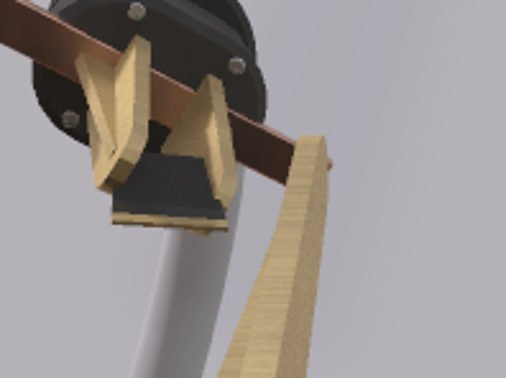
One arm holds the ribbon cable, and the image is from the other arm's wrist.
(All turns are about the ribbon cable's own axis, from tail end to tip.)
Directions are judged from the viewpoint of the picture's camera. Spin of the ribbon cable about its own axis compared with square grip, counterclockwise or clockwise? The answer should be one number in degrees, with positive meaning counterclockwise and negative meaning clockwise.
22
